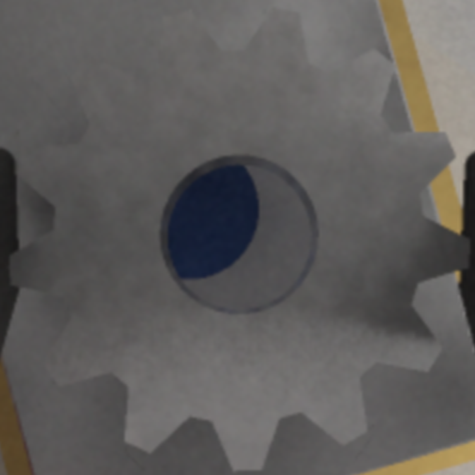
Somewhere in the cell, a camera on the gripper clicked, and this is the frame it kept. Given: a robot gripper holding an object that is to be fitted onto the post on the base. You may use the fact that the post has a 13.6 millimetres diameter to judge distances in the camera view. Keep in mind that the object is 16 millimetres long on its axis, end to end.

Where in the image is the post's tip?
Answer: (189, 209)

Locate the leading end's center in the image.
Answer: (239, 236)

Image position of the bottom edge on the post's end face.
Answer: (188, 279)

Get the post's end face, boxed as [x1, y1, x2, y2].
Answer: [119, 139, 258, 279]

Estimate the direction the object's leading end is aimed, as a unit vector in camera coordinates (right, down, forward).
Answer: [-0.02, 0.12, 0.99]

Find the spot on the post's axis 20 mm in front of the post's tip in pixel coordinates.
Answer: (187, 213)

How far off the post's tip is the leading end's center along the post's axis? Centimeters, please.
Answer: Can't tell exactly from nearly end-on: roughly 0.00 to 1.30 cm. A side view would settle it.

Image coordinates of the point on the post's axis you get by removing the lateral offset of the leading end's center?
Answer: (189, 209)

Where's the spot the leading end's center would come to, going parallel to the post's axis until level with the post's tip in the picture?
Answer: (239, 236)

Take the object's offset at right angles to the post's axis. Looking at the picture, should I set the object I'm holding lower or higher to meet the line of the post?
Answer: higher

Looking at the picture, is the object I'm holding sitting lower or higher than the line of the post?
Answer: lower

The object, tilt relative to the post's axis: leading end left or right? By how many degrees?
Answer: Right, 1°

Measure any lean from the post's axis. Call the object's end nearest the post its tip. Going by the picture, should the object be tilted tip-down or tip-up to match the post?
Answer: tip-up

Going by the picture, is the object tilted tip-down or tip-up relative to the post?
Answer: tip-down

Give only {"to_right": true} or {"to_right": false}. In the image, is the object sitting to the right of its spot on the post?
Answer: {"to_right": true}
